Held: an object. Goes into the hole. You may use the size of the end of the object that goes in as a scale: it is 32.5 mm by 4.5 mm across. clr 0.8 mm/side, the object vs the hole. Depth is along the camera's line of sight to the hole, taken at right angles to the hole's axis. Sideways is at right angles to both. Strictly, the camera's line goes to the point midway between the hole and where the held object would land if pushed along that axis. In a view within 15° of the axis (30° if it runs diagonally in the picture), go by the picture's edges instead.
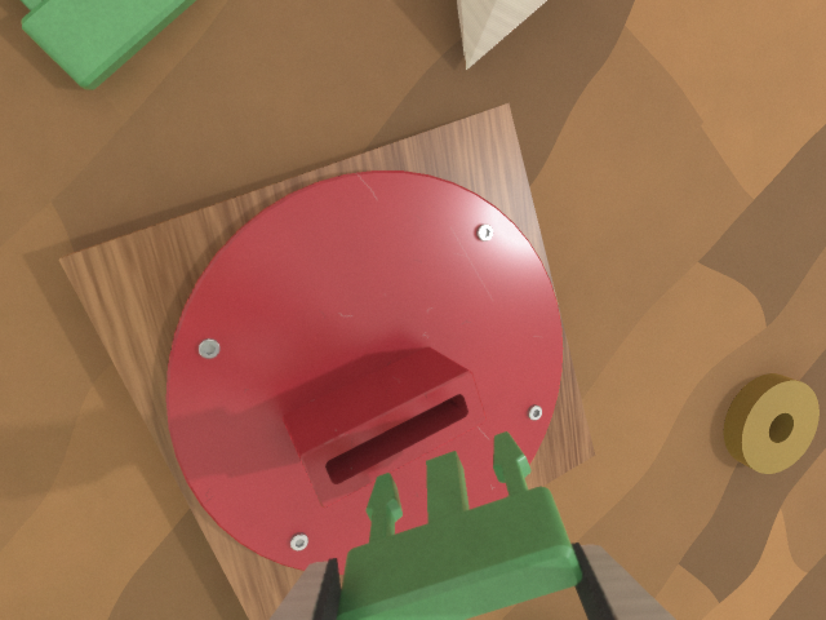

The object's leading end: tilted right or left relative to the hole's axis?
right
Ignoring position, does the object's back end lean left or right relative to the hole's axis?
left
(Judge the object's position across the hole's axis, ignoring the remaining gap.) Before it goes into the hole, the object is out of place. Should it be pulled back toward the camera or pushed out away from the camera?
Pulled back
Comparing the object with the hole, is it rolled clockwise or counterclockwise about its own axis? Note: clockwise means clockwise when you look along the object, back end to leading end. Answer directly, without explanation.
counterclockwise
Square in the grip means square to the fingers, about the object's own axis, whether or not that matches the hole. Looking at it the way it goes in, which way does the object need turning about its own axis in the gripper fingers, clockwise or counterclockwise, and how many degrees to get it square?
17° clockwise
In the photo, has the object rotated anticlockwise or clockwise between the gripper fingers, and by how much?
It has rotated 17° anticlockwise between the fingers.
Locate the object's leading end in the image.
(444, 463)
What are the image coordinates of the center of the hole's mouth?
(400, 437)
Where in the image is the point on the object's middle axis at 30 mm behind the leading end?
(454, 572)
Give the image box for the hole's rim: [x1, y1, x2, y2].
[323, 392, 469, 486]
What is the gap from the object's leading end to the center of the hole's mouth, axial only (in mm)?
9.8 mm
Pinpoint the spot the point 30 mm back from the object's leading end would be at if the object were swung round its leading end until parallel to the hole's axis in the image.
(528, 546)
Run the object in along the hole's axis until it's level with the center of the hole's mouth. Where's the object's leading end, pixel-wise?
(425, 444)
